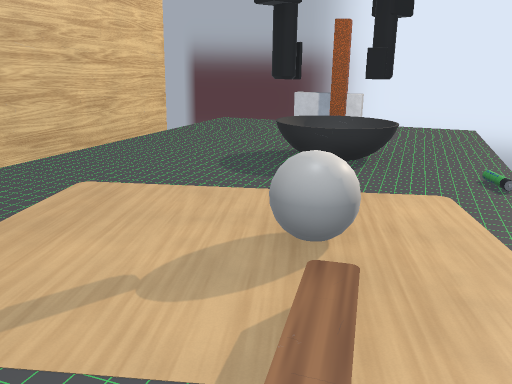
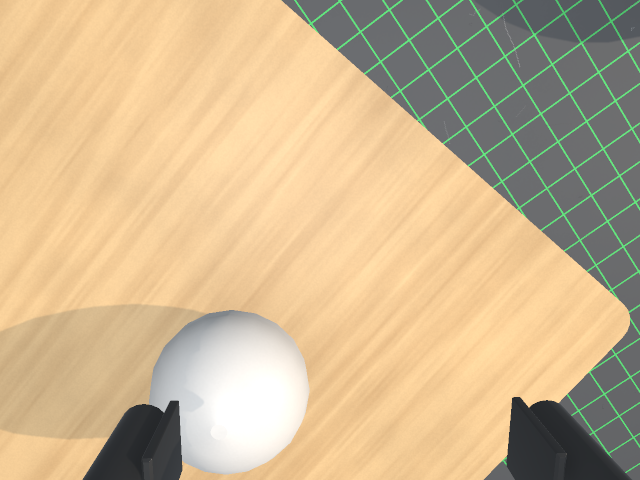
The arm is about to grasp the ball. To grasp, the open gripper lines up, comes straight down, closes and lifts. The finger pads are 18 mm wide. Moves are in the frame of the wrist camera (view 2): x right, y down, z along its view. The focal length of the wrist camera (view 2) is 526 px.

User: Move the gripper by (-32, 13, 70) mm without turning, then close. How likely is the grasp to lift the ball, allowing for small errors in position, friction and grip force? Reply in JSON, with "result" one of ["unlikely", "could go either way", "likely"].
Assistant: {"result": "likely"}
